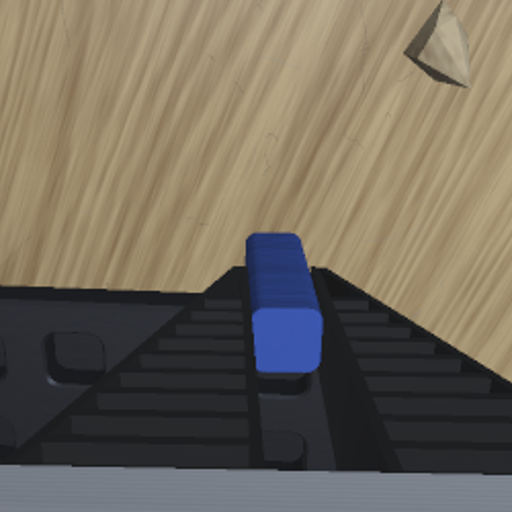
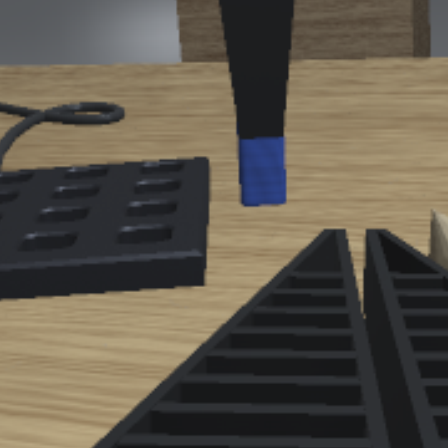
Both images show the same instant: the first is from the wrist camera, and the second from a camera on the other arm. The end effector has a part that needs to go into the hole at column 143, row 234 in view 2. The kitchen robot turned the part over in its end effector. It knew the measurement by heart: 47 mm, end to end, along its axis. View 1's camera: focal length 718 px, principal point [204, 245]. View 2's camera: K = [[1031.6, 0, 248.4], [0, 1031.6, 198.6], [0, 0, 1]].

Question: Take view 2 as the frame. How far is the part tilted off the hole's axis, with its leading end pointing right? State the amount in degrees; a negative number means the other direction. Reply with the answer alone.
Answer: -1
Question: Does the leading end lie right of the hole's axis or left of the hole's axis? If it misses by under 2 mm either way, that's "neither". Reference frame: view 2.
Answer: Right
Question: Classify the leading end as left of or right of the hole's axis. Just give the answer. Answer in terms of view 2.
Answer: Right
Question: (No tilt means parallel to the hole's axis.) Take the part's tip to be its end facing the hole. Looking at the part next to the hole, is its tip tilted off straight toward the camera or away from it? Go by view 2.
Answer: Its tip is tilted off away from the camera.
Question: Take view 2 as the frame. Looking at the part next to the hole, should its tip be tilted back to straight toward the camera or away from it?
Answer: Its tip should be tilted back toward the camera.
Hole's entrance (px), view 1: [279, 370]
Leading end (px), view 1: [272, 258]
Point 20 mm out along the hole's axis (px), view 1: [279, 409]
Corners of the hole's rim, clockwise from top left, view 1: [249, 342], [310, 345], [307, 397], [248, 394]
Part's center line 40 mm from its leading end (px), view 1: [283, 326]
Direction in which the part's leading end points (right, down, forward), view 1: [0.03, -0.34, 0.94]
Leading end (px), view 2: [263, 198]
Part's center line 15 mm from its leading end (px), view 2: [261, 153]
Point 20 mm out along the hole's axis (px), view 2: [137, 172]
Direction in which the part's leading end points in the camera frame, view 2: [0.05, 0.95, 0.32]
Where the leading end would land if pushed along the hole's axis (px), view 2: [264, 222]
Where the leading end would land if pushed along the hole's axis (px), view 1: [272, 247]
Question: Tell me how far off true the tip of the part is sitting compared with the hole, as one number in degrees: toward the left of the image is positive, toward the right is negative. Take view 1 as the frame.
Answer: 4°
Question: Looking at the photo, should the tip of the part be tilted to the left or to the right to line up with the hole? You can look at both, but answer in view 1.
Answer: To the right.
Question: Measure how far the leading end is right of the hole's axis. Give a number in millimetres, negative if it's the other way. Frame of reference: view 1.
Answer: -2.0
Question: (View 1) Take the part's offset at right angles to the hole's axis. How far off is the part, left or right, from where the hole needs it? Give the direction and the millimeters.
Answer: 2.0 mm left
